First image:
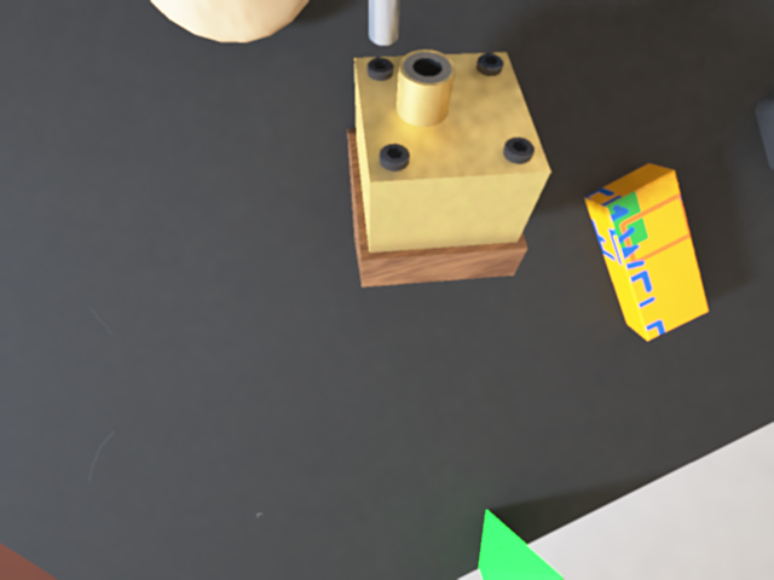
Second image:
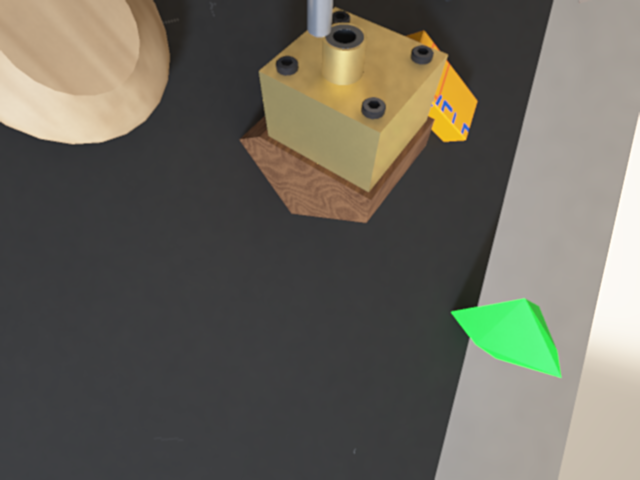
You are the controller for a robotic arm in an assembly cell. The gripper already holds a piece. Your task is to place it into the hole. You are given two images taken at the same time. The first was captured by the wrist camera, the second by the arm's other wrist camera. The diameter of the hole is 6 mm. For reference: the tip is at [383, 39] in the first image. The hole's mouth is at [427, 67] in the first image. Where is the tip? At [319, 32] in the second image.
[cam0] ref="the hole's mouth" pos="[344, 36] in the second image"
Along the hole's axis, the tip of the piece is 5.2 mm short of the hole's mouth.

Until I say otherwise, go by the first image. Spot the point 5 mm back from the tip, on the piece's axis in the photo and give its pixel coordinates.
[384, 13]
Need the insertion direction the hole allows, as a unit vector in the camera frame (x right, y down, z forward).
[-0.03, 0.49, 0.87]
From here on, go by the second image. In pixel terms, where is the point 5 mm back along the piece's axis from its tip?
[319, 10]
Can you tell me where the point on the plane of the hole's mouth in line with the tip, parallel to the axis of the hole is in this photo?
[319, 52]
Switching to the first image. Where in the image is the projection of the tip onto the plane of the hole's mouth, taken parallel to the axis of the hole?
[382, 64]
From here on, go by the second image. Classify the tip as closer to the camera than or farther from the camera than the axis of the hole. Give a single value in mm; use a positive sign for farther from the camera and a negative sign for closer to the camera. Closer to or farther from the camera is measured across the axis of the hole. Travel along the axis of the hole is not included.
-7
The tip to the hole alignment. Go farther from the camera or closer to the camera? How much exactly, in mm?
Farther, 7 mm
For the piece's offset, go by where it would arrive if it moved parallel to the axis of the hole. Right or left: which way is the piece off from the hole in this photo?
It's off to the left.
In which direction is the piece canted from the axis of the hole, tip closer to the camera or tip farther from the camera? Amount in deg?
Farther, 1°
